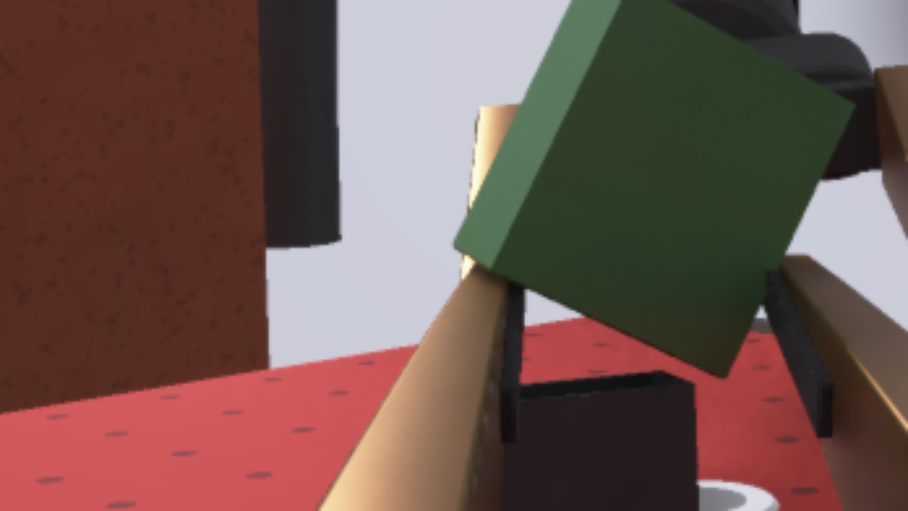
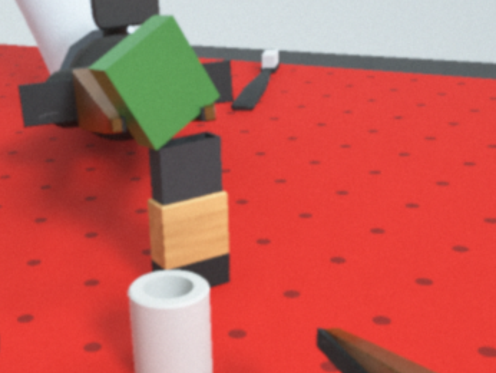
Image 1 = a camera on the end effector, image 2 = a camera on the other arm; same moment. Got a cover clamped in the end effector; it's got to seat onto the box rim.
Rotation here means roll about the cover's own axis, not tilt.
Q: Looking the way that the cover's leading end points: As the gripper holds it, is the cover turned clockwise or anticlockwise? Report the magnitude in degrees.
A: anticlockwise, 22 degrees
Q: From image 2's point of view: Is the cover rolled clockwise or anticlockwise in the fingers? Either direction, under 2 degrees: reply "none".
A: anticlockwise
